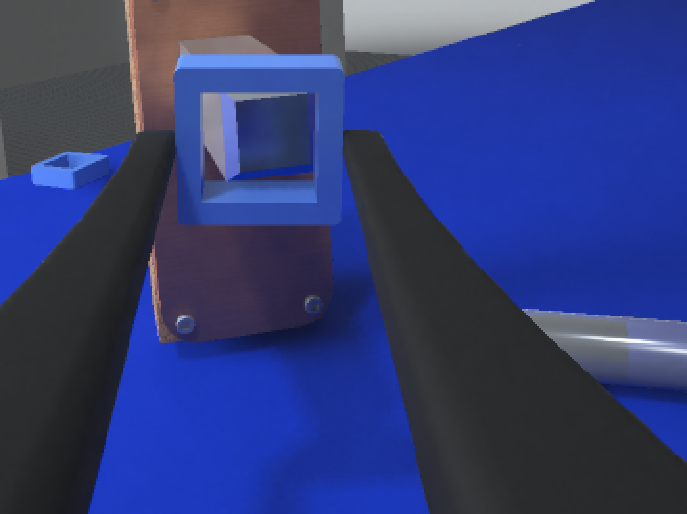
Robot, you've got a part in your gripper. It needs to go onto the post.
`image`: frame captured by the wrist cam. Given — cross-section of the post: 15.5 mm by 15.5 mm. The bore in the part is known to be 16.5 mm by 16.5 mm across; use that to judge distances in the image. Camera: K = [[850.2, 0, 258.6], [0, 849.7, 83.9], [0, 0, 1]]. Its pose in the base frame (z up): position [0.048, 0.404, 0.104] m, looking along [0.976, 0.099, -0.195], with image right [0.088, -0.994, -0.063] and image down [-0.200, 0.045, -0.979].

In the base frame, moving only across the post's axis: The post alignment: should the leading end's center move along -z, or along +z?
-z
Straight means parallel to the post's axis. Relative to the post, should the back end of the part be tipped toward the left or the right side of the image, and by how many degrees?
Toward the right side, 12 degrees
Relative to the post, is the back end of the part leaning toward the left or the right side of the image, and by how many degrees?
Toward the left side, 12 degrees
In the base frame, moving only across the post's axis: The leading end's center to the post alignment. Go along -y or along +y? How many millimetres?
-y, 3.3 mm
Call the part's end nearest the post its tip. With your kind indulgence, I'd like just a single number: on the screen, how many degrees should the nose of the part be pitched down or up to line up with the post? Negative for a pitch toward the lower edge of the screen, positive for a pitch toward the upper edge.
-6°
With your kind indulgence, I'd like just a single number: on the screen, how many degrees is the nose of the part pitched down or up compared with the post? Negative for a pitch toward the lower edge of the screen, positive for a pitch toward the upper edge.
+6°
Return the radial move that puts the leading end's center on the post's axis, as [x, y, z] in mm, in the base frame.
[1.0, -3.3, -2.2]
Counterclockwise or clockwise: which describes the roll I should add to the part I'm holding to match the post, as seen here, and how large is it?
Counterclockwise, 3°.
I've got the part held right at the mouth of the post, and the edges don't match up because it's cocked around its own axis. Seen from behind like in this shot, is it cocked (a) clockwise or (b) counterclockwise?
a
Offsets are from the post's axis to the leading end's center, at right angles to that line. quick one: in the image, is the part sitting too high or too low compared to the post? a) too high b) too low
a
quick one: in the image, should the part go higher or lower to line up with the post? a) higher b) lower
b
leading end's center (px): (259, 130)
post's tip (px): (273, 132)
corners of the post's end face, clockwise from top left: (235, 101), (306, 93), (310, 163), (240, 172)
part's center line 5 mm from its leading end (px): (259, 142)
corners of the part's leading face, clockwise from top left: (177, 54), (340, 54), (335, 202), (182, 202)
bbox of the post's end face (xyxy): [235, 93, 310, 172]
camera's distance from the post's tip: 13.4 cm
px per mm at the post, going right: 6.2
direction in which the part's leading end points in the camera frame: [0.00, -0.29, 0.96]
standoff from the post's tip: 5.9 mm
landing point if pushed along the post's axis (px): (251, 121)
